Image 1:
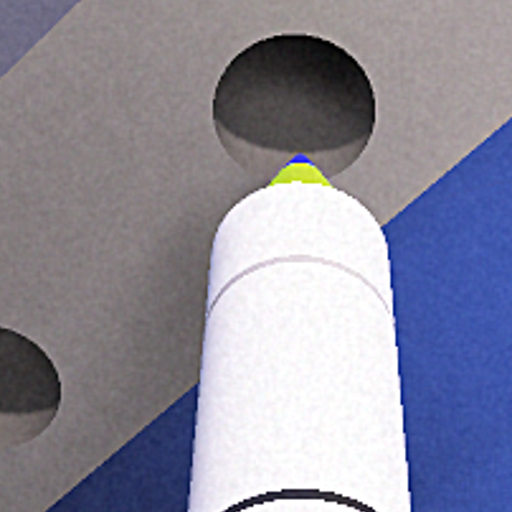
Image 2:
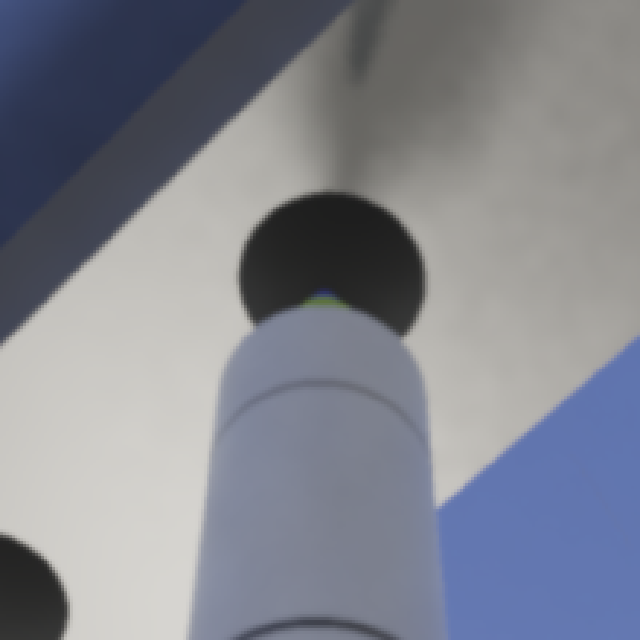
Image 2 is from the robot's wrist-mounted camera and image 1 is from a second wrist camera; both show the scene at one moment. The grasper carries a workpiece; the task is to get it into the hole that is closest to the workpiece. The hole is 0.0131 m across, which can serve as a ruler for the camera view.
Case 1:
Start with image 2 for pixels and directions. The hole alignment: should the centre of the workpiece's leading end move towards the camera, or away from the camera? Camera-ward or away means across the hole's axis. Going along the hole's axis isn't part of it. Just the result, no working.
away
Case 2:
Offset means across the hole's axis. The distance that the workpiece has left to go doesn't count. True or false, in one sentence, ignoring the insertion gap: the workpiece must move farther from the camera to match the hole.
True, it must move farther from the camera.
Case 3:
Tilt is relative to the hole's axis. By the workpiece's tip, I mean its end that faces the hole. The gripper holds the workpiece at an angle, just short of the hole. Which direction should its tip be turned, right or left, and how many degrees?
Right, 2 degrees
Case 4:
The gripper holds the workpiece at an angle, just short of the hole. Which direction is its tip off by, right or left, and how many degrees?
Left, 2 degrees
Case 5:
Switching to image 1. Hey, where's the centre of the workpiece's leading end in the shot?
(300, 161)
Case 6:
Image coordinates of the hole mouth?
(294, 112)
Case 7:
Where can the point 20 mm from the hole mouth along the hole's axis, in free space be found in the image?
(305, 228)
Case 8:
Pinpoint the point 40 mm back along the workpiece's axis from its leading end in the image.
(300, 459)
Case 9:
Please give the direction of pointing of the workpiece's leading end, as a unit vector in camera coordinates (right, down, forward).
[-0.08, -0.57, 0.82]
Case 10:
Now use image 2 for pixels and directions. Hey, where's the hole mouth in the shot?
(332, 281)
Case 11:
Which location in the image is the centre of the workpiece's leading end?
(324, 299)
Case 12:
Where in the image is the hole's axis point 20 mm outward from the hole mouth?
(316, 403)
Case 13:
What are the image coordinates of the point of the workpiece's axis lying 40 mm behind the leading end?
(318, 606)
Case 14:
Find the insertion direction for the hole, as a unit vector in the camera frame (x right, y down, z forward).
[-0.03, -0.48, 0.88]
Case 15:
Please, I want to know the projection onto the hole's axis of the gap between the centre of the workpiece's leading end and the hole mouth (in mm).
6.5 mm
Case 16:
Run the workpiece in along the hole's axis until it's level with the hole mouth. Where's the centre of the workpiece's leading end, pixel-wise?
(329, 264)
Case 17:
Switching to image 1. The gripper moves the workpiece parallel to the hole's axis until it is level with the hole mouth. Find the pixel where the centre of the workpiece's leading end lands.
(296, 126)
